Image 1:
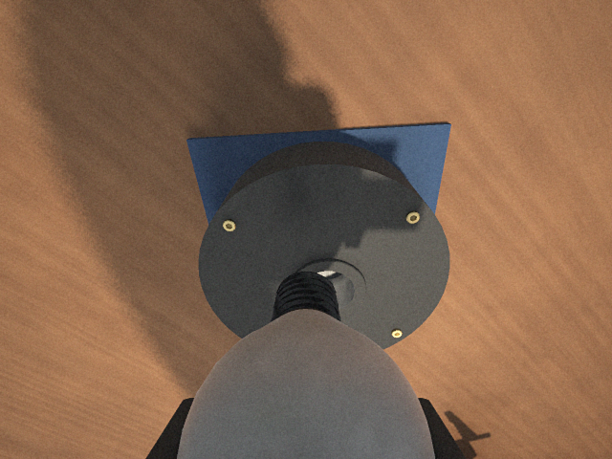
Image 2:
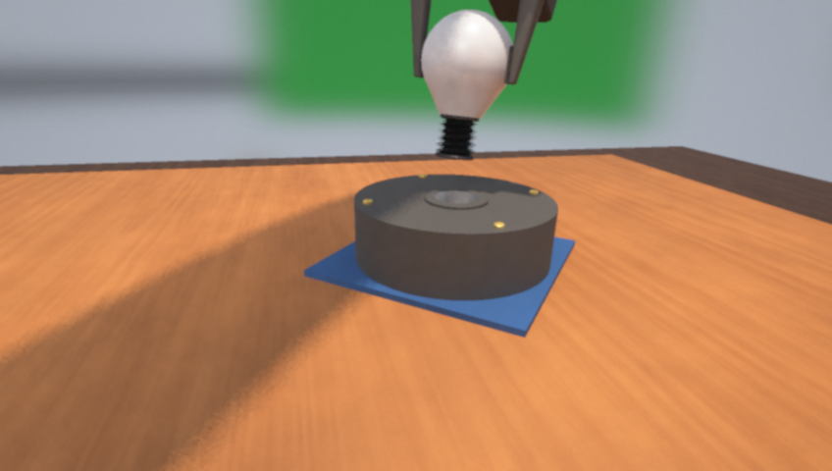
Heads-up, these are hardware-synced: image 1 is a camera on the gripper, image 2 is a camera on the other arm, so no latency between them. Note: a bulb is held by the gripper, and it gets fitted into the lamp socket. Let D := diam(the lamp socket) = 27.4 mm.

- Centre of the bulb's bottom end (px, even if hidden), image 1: (306, 296)
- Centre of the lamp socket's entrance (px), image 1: (327, 292)
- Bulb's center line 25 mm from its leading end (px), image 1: (306, 338)
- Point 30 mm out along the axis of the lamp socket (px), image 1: (331, 341)
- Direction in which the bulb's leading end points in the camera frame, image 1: [0.00, -0.37, 0.93]
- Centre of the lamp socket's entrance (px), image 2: (456, 197)
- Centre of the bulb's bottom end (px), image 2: (454, 157)
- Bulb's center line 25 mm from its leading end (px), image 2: (459, 117)
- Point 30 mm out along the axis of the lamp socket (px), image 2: (459, 148)
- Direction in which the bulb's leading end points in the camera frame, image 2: [-0.12, 0.96, 0.25]
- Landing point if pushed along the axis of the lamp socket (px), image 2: (452, 188)
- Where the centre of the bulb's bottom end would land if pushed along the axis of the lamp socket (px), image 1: (306, 266)

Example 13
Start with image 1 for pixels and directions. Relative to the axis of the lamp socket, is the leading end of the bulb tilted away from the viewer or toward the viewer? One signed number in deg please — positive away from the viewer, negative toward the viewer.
9

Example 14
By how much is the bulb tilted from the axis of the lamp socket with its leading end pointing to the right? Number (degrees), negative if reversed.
-1

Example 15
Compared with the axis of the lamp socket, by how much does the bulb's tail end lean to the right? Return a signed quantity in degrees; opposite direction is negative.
1

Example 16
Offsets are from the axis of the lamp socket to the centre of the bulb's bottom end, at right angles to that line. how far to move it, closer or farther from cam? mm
farther, 16.5 mm

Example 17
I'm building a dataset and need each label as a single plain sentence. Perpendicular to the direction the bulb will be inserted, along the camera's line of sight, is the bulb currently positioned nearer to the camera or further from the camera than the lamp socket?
It is positioned nearer to the camera.
